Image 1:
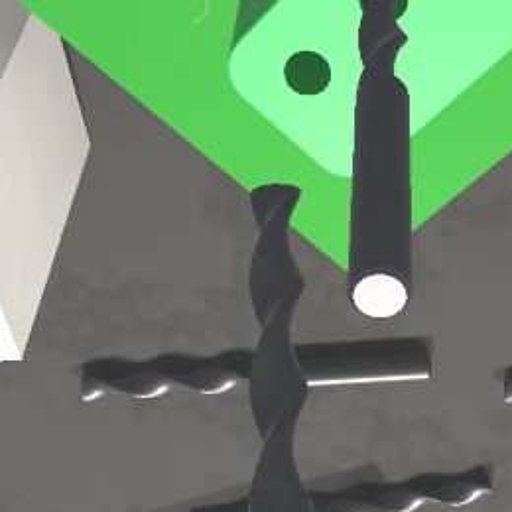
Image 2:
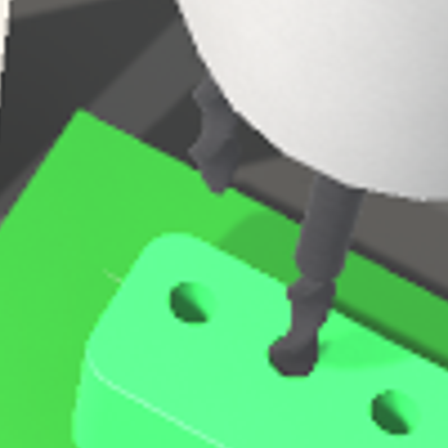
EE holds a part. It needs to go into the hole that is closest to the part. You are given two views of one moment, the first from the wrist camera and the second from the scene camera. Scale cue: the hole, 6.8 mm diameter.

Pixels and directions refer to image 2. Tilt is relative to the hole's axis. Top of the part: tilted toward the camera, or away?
Toward

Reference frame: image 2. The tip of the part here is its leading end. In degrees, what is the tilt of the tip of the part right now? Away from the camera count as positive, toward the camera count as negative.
+6.7°

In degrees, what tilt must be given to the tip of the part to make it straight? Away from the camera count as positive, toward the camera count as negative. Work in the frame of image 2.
-6.7°

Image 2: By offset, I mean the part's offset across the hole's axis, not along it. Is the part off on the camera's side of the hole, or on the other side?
the other side

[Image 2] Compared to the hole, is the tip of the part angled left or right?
Right.

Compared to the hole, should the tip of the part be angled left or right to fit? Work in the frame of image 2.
Left.

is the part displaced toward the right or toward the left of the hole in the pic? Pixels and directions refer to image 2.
toward the left

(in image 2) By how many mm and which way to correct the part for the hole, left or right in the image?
1.2 mm right

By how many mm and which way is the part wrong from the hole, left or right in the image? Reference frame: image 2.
1.2 mm left
